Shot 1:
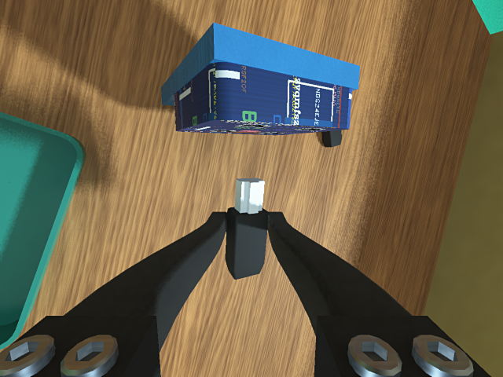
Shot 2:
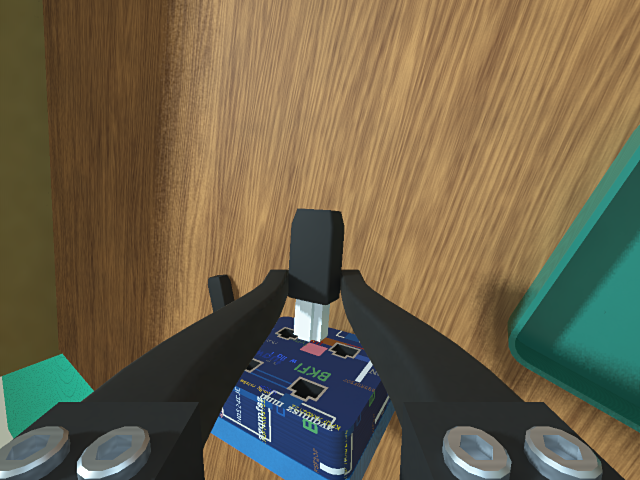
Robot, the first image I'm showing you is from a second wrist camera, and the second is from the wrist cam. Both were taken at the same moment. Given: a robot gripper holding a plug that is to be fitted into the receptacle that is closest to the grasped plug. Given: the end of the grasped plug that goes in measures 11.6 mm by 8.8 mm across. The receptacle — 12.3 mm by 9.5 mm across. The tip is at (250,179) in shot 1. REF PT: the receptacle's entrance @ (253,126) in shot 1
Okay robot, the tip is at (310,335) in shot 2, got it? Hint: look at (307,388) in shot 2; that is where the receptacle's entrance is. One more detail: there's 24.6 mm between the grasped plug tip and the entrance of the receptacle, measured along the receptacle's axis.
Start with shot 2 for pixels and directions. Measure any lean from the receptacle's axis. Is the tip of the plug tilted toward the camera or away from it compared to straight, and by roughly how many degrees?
Toward the camera, 5°
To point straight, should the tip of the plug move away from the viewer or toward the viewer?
away
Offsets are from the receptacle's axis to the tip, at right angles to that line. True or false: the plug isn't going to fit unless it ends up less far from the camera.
False
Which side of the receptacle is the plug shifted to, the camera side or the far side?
The camera side, 2.4 mm.
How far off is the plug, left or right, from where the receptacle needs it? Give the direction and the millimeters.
1.4 mm right
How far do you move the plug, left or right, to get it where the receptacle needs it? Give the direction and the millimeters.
1.4 mm left
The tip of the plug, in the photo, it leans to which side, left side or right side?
left
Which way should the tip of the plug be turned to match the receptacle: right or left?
Right
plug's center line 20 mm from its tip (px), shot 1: (247,219)
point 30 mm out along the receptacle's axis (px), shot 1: (253,190)
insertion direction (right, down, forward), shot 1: [0.00, -0.99, -0.16]
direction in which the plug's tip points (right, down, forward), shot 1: [0.07, -0.97, -0.25]
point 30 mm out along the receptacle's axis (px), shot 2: (307,320)
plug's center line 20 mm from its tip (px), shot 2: (314,285)
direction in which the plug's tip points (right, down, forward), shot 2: [-0.07, 0.99, 0.08]
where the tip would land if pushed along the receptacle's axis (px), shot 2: (311,392)
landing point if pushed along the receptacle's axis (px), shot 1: (250,125)
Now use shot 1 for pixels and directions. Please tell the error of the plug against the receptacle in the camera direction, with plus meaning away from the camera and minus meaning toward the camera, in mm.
-2.3 mm
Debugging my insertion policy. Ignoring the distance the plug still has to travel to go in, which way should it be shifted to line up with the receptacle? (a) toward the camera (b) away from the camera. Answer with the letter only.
b
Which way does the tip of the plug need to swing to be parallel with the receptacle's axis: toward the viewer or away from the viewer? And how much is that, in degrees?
away, 5°
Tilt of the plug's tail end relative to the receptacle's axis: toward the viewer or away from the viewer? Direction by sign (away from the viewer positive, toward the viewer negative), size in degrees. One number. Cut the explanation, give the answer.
+5
